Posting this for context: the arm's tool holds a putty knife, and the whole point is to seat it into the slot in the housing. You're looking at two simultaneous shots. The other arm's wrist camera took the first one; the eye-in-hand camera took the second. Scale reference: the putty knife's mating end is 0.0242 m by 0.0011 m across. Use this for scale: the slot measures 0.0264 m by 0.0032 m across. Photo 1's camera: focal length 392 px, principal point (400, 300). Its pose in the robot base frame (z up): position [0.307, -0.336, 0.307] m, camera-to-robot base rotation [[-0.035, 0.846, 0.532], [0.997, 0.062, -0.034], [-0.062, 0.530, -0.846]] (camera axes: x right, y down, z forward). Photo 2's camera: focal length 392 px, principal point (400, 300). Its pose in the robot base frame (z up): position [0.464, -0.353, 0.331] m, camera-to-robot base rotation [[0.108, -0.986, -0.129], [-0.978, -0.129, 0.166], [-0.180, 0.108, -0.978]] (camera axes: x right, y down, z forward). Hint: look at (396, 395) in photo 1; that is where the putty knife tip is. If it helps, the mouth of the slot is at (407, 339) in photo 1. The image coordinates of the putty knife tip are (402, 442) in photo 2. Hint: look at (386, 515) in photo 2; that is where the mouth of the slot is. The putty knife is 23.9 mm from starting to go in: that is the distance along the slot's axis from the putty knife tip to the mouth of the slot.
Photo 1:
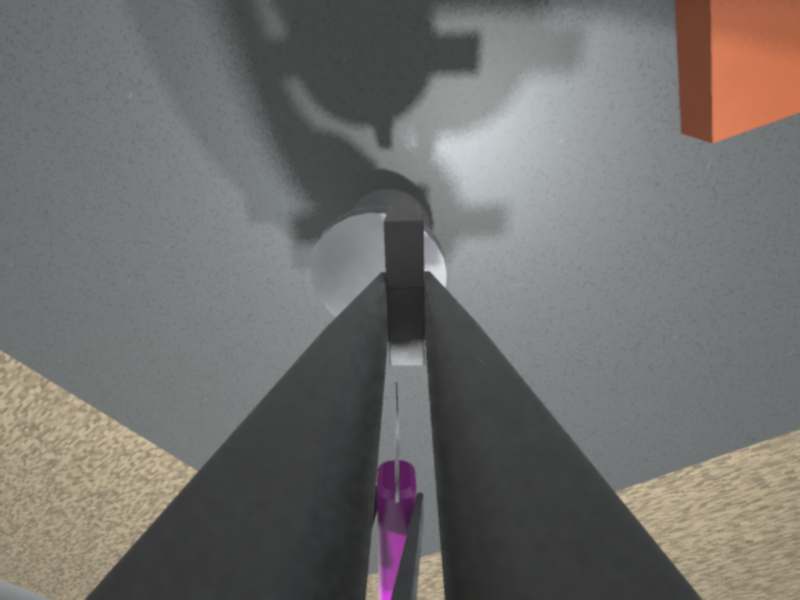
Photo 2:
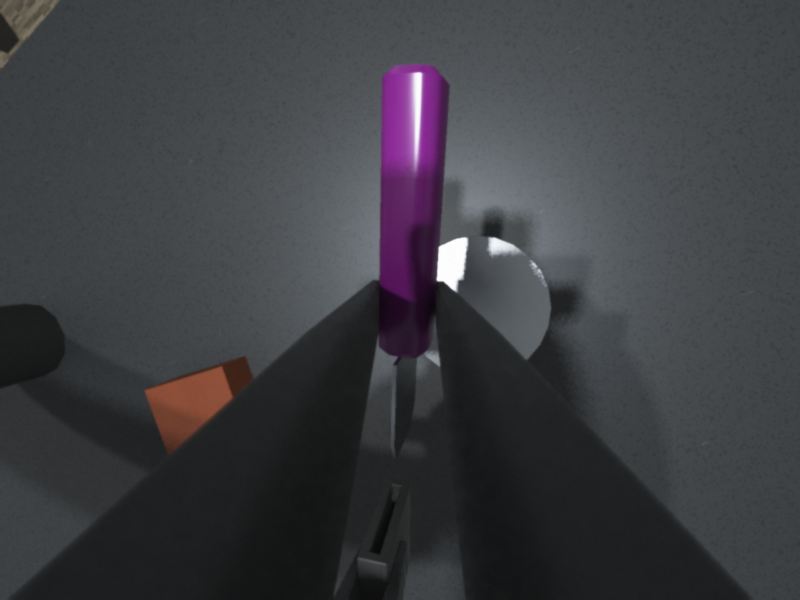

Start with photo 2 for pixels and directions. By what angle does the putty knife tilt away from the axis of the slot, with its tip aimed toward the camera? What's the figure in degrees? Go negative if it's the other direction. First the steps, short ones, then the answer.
If it were straight, the putty knife would be seen about 52° from end-on
It's seen about 51° from end-on
Its rear end leans 52 - 51 = 1° toward the camera, so its tip points away from the camera
Answer: -1
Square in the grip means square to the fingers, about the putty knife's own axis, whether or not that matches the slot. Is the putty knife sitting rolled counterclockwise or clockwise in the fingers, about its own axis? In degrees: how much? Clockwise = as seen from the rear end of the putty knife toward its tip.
14° clockwise
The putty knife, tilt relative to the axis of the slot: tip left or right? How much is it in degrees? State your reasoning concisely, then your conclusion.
Tip at (402, 442)
50 mm back along its center line: (408, 292)
If it were straight, that would be at (402, 292)
The difference has a component of 5.9 px right
At about 3.6 px/mm, that's 5.9 / 3.6 = 1.6 mm
Its rear end leans asin(1.6 / 50) = 2° that way, so its tip points left
Answer: 2° left
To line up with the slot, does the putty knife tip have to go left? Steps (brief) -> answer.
Tip at (402, 442), slot at (386, 515)
Gap along the axis ≈ 23.9 mm
Pushed straight in, it lands at (402, 501)
Its miss has a component of 16.4 px right
Scale that way ≈ 3.03 px/mm
Offset = 16.4 / 3.03 = 5.4 mm
Answer: Yes
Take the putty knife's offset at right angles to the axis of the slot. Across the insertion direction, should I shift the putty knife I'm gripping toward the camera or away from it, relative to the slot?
I should shift it toward the camera.
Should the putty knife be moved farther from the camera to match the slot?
No
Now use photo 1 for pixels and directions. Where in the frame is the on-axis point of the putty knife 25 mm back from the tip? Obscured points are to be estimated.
(396, 455)
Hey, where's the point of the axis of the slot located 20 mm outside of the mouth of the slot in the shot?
(408, 396)
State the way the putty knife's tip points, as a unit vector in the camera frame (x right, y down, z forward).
[0.01, -0.94, -0.35]
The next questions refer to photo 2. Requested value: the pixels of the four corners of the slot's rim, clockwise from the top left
(392, 484), (400, 486), (380, 553), (369, 551)
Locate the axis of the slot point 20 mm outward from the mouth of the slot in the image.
(385, 464)
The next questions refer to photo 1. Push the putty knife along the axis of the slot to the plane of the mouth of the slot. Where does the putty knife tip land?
(394, 329)
